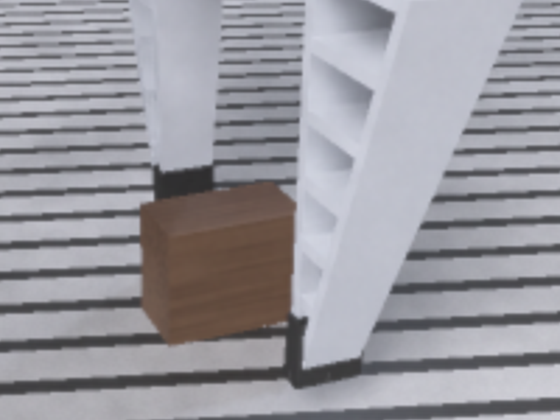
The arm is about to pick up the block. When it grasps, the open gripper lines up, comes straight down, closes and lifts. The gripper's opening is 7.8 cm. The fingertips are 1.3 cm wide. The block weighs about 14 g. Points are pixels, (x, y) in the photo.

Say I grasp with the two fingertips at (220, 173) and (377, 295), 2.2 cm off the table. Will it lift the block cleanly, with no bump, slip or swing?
Yes.
